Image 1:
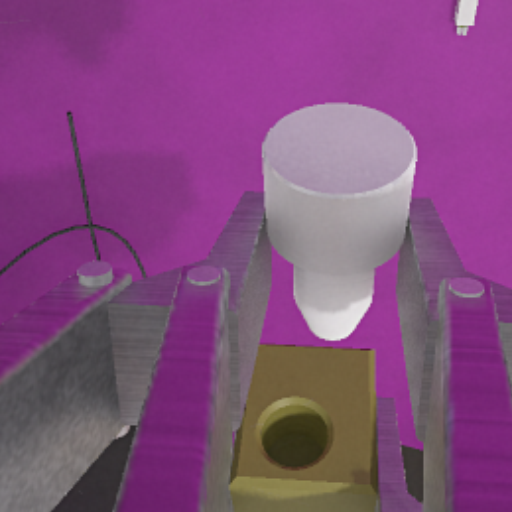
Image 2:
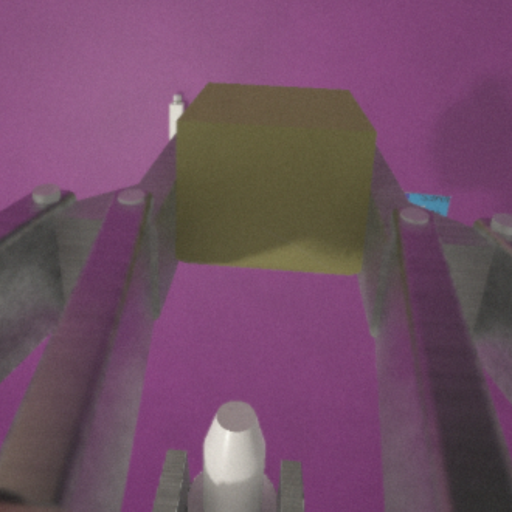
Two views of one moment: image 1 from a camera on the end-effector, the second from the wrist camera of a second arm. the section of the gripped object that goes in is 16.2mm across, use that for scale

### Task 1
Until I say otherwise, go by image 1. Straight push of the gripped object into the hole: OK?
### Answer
Not yet. Move the gripped object 8.8 mm left and 1.0 mm away from the camera. Then slide it straight in.
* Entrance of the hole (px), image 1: (294, 432)
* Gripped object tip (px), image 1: (331, 320)
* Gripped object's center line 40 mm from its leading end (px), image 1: (337, 178)
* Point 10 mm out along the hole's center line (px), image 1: (294, 412)
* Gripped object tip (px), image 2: (236, 416)
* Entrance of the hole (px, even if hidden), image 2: (282, 241)
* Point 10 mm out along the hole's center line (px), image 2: (279, 279)
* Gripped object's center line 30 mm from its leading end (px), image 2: (232, 504)
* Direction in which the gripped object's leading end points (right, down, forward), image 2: [0.04, -0.96, -0.28]
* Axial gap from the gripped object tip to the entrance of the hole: 50.4 mm
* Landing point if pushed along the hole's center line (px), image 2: (244, 239)
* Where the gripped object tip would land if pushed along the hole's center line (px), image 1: (327, 435)
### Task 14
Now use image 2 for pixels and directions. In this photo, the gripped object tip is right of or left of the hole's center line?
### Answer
Left
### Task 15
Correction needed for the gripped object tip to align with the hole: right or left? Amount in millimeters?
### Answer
Right, 8.8 mm
